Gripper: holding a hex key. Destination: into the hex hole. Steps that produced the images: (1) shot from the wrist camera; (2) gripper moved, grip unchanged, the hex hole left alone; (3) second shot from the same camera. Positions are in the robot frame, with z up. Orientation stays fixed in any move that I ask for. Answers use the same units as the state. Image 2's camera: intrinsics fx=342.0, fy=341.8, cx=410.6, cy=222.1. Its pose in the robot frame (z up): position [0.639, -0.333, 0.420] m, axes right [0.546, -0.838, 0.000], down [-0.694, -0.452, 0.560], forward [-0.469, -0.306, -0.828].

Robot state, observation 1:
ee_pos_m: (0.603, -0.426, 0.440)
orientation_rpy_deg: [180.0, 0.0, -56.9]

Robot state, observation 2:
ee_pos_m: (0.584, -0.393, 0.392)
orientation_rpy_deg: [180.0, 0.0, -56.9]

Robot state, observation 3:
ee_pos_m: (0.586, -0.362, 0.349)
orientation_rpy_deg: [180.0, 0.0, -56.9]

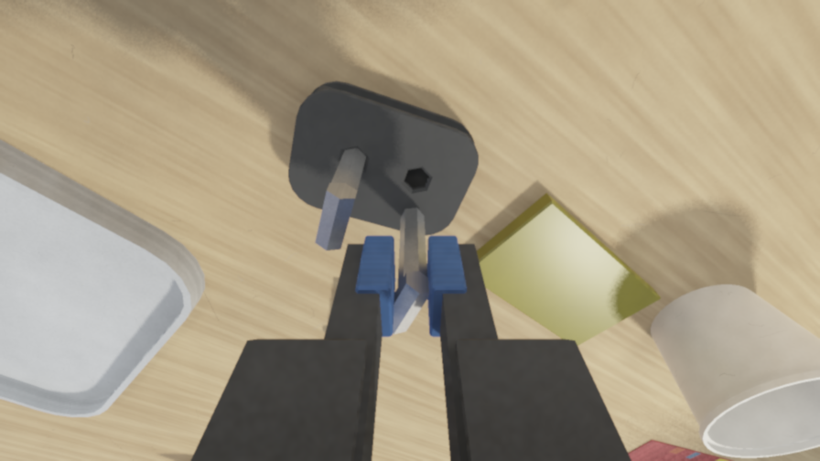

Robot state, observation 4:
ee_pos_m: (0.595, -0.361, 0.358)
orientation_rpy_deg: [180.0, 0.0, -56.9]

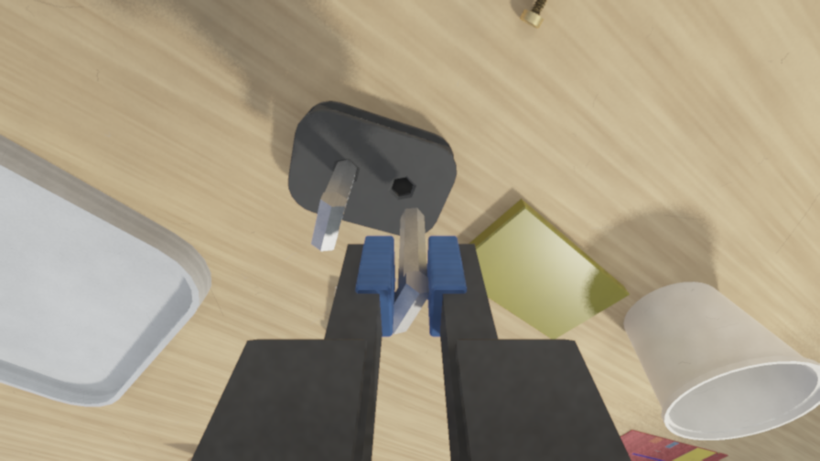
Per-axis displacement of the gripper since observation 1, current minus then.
(-0.008, 0.065, -0.082)
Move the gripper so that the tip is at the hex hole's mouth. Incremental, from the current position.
(0.001, 0.005, -0.011)
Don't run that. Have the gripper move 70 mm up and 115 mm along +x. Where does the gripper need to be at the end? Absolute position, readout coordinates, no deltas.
(0.710, -0.361, 0.428)
